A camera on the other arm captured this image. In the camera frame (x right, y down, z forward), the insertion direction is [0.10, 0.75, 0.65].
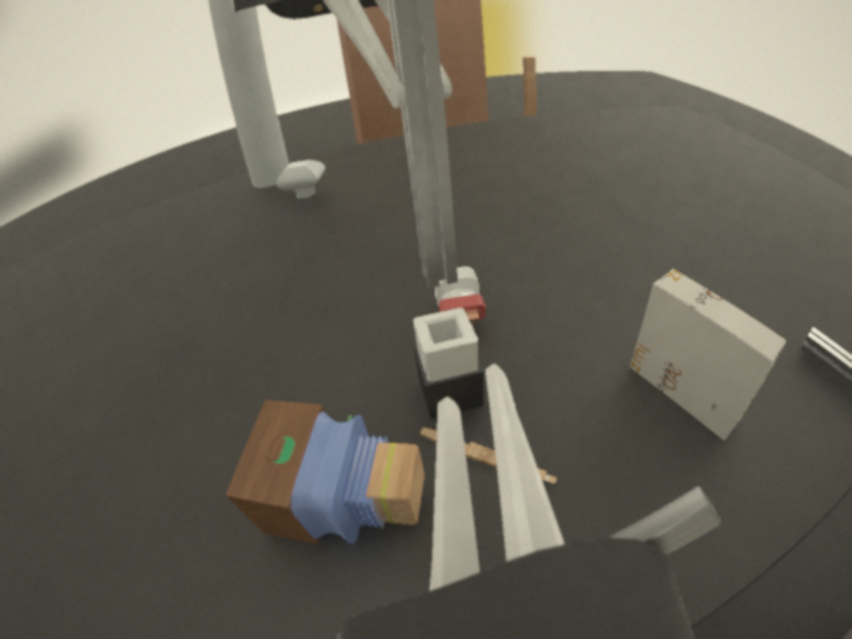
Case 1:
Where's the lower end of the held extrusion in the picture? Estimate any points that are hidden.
(439, 277)
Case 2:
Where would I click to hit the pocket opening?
(444, 329)
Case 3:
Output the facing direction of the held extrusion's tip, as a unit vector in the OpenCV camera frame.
[0.10, 0.75, 0.65]
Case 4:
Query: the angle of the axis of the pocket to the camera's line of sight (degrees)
47.7°
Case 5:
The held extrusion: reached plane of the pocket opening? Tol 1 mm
no
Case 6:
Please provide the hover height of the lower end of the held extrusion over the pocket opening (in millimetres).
29.8 mm
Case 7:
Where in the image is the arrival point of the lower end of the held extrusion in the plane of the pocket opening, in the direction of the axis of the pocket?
(444, 320)
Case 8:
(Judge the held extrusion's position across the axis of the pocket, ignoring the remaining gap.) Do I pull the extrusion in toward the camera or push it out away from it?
Pull it in toward the camera, 6.7 mm.
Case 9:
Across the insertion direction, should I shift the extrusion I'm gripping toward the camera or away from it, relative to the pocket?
I should shift it toward the camera.
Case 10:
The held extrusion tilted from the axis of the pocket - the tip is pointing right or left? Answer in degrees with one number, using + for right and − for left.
0.0
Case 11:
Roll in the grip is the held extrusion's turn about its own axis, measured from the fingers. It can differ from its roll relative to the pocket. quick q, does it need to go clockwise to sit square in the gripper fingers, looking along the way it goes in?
no
